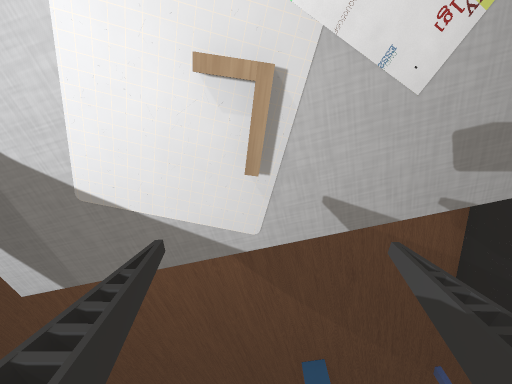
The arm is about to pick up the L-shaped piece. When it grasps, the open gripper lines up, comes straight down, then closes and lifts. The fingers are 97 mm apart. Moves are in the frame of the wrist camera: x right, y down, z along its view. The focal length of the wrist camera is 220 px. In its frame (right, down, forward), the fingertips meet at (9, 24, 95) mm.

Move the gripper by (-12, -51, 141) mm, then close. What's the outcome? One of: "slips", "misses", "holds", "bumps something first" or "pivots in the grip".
holds

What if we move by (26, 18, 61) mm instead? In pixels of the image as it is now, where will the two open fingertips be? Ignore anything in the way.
(236, 250) and (373, 251)

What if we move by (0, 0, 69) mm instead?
(202, 223) and (333, 224)

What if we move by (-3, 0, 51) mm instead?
(191, 226) and (337, 228)

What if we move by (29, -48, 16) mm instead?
(234, 141) and (426, 144)
